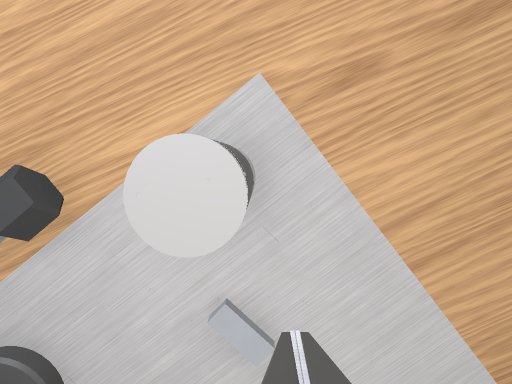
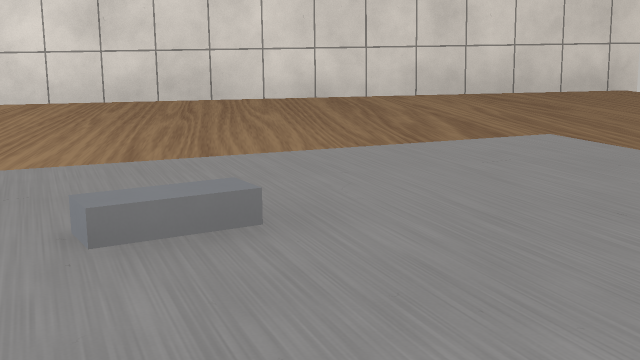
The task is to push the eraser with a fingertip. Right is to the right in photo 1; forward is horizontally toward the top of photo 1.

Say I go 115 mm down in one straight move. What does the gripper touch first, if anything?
Nothing
